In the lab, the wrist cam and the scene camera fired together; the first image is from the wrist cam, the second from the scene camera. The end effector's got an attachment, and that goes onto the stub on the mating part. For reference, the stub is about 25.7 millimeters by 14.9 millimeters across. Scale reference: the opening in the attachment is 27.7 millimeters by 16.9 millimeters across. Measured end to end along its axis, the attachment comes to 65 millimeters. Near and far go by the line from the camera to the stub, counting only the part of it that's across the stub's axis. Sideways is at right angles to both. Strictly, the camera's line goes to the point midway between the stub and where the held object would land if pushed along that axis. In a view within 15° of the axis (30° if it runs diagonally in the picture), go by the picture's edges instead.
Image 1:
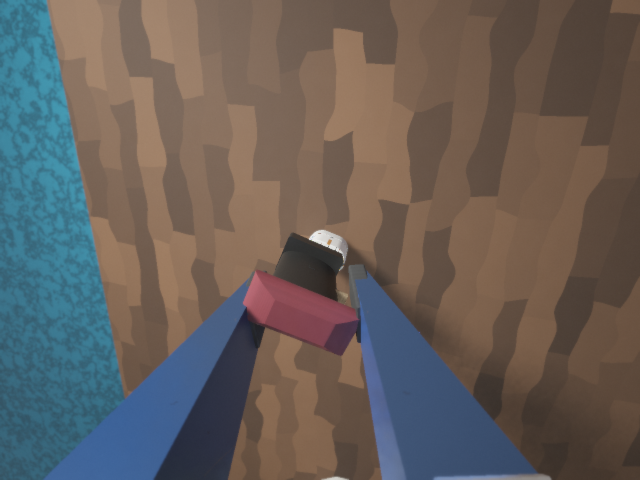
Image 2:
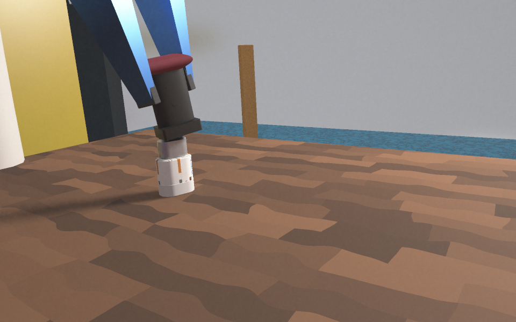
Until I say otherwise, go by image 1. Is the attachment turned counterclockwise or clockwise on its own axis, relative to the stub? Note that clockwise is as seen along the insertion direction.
Clockwise
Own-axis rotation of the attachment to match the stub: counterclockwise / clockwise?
Counterclockwise
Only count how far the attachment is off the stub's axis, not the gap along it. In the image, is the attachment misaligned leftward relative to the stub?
Yes
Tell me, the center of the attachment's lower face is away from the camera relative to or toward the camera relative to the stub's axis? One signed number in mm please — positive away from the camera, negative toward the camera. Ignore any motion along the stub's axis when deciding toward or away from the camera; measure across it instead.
-1.9
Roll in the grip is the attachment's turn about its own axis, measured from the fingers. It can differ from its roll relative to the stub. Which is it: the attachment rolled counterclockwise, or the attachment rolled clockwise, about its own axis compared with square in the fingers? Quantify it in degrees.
Clockwise, 28.5°
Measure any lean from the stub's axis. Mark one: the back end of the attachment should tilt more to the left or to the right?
left
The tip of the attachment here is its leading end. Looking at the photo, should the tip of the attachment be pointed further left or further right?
It should be pointed further right.
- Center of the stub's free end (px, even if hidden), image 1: (318, 265)
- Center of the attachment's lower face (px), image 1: (310, 259)
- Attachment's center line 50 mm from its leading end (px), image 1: (303, 302)
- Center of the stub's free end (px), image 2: (171, 137)
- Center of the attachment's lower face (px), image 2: (179, 133)
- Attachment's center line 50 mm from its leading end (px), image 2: (165, 75)
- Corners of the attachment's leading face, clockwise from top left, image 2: (155, 137), (191, 125), (203, 129), (165, 141)
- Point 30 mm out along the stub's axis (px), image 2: (167, 102)
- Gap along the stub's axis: 2.9 mm
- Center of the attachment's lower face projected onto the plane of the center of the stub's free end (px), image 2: (179, 136)
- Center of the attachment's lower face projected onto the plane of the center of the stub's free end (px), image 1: (310, 258)
